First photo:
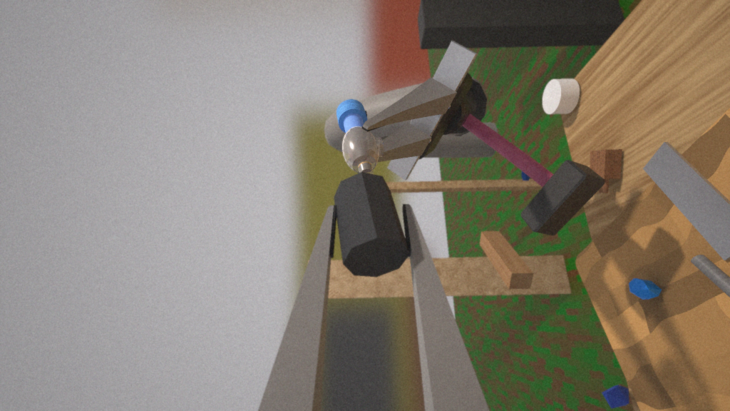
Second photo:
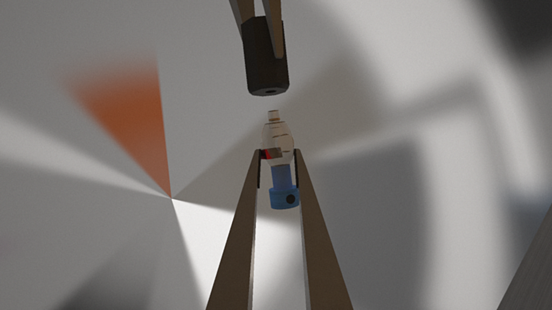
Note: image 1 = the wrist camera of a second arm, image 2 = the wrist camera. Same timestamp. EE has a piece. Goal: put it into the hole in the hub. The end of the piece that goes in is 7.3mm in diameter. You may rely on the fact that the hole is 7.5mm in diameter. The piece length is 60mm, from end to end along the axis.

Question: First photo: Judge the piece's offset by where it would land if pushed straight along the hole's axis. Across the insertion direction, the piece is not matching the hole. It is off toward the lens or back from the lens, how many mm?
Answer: Back from the lens, 1.7 mm.
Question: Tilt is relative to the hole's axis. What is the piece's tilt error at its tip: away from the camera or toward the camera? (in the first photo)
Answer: The tip is off by 2° away from the camera.
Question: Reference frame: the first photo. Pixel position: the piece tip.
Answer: (366, 173)
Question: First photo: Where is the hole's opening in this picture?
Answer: (364, 189)
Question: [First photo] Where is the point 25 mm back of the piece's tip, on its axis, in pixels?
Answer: (359, 145)
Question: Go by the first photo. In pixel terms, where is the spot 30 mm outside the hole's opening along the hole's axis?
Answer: (356, 153)
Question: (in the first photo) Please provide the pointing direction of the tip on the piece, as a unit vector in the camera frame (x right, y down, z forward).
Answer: [0.17, 0.73, -0.66]
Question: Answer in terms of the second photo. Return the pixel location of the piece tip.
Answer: (273, 110)
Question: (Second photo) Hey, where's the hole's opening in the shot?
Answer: (270, 91)
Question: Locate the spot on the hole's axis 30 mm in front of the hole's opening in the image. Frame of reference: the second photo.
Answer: (275, 138)
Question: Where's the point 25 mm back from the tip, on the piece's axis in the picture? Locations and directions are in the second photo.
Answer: (278, 150)
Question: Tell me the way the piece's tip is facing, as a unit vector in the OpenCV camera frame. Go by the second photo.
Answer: [-0.13, -0.99, -0.05]
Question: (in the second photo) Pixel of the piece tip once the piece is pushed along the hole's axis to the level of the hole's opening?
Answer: (271, 90)
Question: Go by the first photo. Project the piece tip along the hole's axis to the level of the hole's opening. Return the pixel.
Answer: (370, 190)
